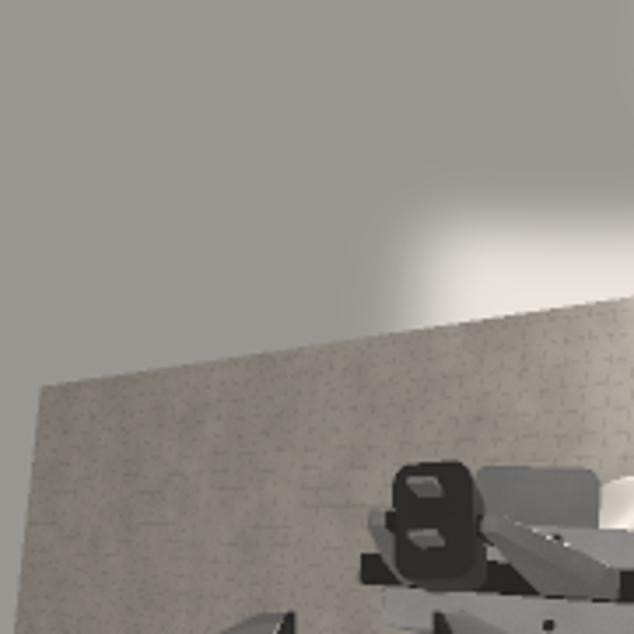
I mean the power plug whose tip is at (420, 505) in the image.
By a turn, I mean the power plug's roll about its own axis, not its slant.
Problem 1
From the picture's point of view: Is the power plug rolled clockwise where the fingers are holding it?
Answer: No
